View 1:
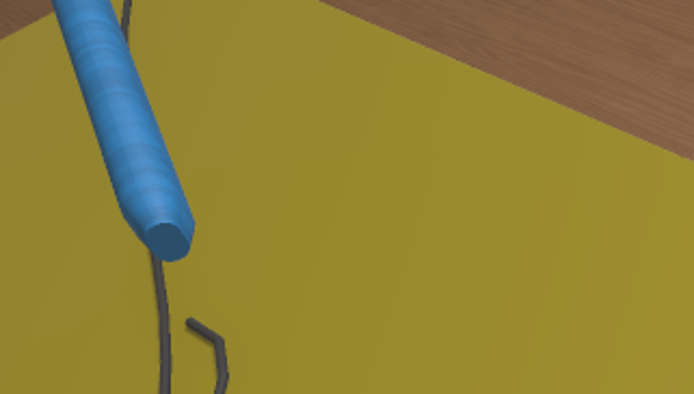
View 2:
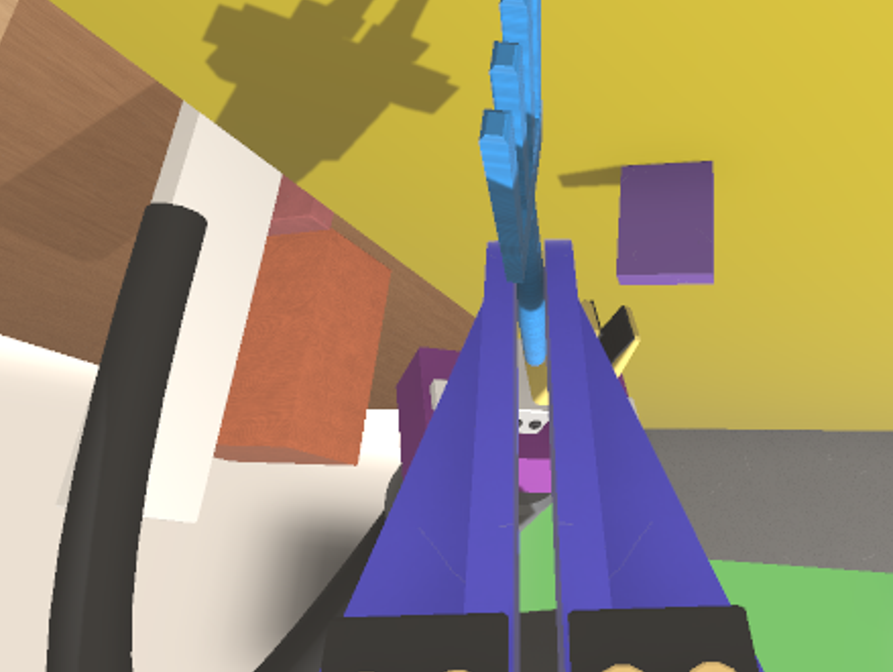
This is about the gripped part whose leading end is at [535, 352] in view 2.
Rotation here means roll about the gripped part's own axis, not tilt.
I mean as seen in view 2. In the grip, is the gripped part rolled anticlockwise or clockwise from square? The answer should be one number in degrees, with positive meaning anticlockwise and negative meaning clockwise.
-8
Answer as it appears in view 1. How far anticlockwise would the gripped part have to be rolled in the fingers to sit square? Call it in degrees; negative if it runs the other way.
-8
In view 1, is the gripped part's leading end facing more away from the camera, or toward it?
toward
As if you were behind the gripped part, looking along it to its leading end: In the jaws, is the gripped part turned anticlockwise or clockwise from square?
clockwise
